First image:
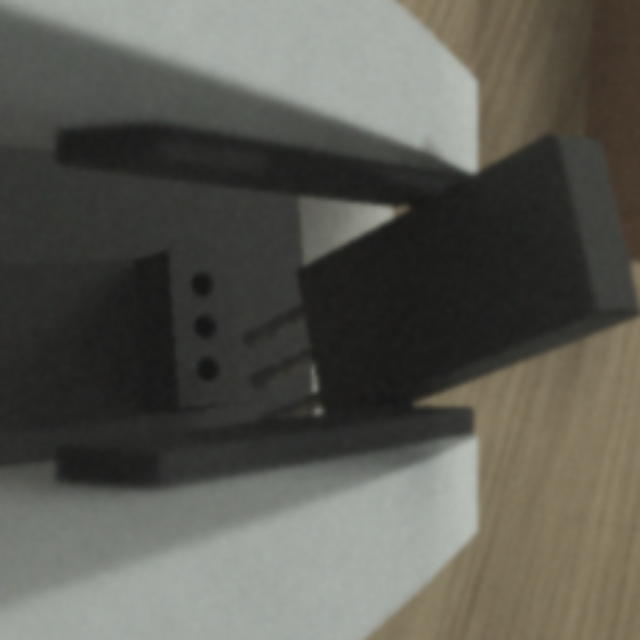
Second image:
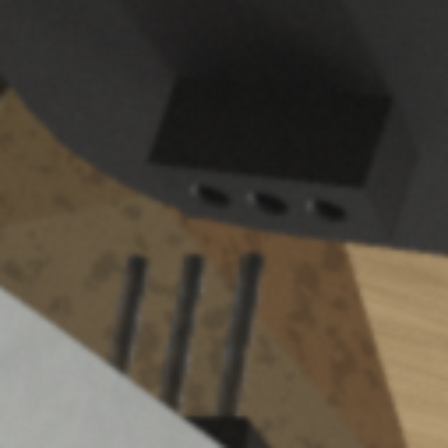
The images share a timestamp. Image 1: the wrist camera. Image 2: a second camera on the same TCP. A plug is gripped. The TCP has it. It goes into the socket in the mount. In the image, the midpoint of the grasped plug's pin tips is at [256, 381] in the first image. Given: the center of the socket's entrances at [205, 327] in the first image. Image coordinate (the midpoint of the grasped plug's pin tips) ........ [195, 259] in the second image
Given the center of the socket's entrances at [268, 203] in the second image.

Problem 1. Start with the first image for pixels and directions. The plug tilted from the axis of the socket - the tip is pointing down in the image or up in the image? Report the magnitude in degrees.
9° down
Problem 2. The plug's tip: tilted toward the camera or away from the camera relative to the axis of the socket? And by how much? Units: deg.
1° toward
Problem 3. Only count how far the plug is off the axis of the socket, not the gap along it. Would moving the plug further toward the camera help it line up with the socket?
Yes
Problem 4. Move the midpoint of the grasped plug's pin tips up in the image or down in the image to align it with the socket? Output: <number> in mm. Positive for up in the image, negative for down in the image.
3.7
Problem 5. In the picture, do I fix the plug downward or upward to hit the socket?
Fix it upward in the picture.
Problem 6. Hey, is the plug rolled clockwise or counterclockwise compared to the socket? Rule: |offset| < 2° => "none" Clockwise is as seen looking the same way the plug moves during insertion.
none
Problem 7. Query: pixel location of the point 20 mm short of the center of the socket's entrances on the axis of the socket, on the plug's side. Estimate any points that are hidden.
[427, 277]
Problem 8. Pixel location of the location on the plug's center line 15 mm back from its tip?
[416, 307]
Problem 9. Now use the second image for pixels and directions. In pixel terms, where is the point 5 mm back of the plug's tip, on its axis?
[175, 370]
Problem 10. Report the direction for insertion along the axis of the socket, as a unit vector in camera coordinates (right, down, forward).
[0.31, -0.93, 0.20]
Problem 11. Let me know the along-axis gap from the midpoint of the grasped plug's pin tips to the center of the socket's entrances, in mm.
1.8
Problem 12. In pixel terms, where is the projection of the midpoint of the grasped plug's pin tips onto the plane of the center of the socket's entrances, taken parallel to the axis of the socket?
[208, 220]
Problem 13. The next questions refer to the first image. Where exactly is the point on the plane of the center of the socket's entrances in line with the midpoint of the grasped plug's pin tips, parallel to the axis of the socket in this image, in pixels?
[239, 383]
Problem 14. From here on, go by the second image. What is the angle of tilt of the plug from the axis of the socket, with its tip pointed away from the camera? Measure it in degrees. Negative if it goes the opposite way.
4
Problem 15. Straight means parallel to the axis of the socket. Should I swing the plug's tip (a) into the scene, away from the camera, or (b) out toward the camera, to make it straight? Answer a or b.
b
